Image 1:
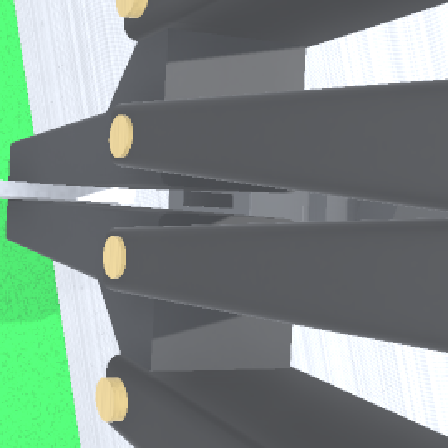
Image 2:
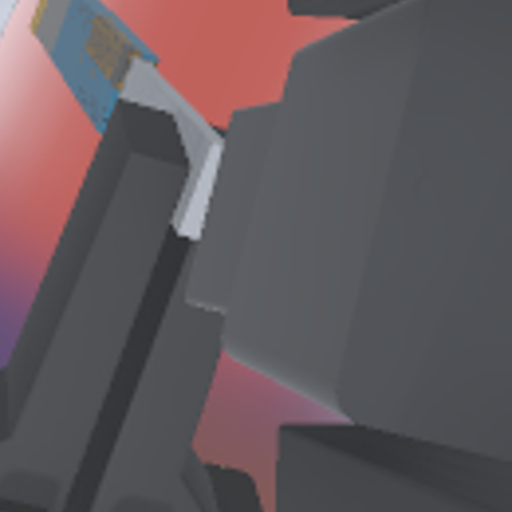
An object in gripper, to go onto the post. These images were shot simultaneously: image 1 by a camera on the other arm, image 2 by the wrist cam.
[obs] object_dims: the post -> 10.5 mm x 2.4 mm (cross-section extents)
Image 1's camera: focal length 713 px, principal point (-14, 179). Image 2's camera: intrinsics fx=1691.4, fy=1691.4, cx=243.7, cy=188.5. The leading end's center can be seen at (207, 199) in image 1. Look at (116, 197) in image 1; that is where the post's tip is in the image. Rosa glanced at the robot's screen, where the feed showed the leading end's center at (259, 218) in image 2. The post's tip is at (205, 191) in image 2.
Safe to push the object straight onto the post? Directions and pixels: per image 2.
Not yet. Swing the object's tail end 5° left and 14° down in the image, pivoting on its leading end. Twist it 3° clockwise, as seen from its tail end. Move the object 3.5 mm down in the image. Then slide it straight on.
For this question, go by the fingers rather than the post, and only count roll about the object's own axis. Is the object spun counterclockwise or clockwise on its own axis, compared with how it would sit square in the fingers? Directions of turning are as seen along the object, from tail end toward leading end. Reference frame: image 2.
Clockwise
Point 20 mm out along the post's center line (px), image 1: (202, 203)
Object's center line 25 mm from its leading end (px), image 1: (270, 203)
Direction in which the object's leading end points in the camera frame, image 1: [-0.76, -0.06, -0.65]
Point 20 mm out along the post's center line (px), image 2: (246, 242)
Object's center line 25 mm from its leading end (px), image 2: (353, 221)
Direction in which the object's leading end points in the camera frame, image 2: [-0.29, 0.01, 0.96]
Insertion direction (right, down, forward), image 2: [-0.22, -0.24, 0.95]
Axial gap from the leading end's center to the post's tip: 24.2 mm
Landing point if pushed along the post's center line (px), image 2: (208, 160)
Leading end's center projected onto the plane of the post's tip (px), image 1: (105, 192)
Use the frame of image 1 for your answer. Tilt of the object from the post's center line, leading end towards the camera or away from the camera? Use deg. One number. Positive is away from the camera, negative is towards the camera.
-15
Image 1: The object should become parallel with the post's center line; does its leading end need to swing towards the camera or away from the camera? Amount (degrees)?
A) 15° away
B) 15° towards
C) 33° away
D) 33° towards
A
